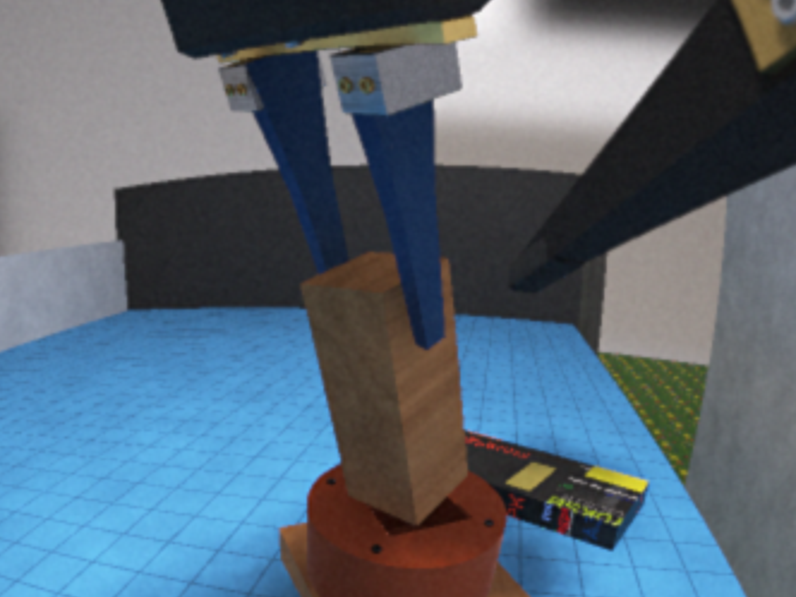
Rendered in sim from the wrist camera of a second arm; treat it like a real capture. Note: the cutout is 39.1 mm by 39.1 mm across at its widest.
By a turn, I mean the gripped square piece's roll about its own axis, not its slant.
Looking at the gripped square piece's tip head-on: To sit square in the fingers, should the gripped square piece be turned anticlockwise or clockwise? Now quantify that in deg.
8 degrees anticlockwise

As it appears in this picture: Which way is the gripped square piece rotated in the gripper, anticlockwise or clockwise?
Anticlockwise
